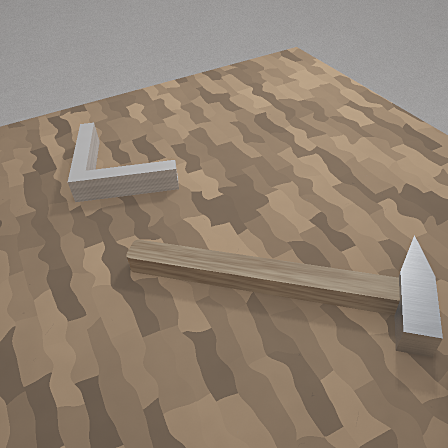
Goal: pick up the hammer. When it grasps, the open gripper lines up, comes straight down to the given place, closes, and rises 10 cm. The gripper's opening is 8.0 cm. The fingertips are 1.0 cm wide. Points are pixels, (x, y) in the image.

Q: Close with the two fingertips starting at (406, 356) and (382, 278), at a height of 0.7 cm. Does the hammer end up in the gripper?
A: Yes.
